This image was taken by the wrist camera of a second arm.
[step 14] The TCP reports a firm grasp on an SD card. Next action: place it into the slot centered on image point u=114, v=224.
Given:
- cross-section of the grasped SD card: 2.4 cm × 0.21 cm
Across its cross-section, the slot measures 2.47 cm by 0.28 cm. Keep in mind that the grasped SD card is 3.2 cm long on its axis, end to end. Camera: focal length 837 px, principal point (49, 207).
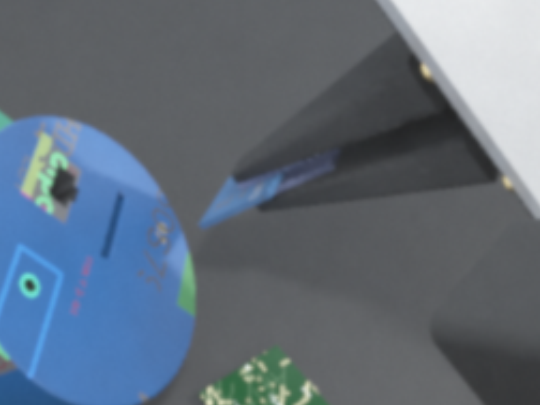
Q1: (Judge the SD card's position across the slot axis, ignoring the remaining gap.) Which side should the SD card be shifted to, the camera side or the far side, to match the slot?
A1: The camera side, 38.9 mm.
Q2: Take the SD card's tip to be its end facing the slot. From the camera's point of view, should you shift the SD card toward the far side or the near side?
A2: The near side
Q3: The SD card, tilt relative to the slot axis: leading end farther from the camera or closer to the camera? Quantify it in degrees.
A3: 10° farther
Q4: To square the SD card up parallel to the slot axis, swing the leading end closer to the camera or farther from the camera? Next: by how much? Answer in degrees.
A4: 10° closer
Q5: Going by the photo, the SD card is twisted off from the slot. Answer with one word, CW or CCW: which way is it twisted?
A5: CW
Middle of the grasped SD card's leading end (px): (215, 203)
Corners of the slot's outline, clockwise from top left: (119, 191), (126, 196), (109, 259), (102, 254)
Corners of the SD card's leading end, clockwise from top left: (228, 178), (232, 182), (202, 229), (197, 225)
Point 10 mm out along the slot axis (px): (137, 213)
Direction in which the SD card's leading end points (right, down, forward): [-0.48, 0.31, 0.82]
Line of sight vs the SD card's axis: 45°
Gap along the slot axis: 9.2 mm
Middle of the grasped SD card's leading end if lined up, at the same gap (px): (135, 214)
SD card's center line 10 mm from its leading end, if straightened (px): (239, 192)
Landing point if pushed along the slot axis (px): (195, 212)
